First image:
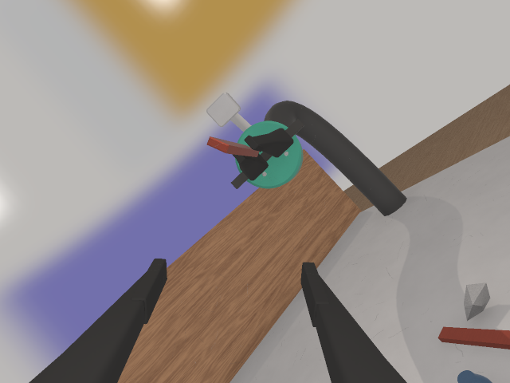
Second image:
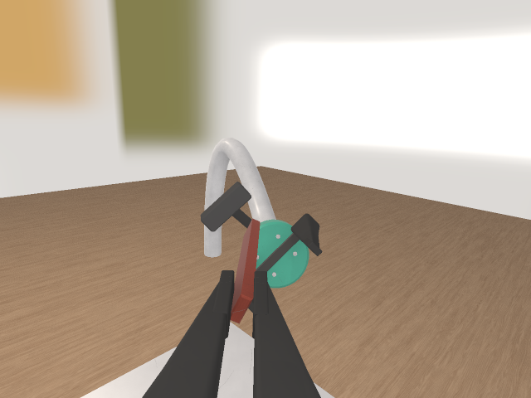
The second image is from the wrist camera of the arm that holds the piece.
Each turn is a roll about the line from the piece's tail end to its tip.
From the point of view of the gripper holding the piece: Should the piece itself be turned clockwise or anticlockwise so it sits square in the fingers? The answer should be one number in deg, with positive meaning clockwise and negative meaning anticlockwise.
-23
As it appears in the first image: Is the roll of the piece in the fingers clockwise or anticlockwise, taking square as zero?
anticlockwise
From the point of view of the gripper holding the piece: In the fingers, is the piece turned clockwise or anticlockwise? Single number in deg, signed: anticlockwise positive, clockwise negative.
-23
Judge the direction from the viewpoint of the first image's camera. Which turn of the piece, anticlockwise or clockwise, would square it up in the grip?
clockwise
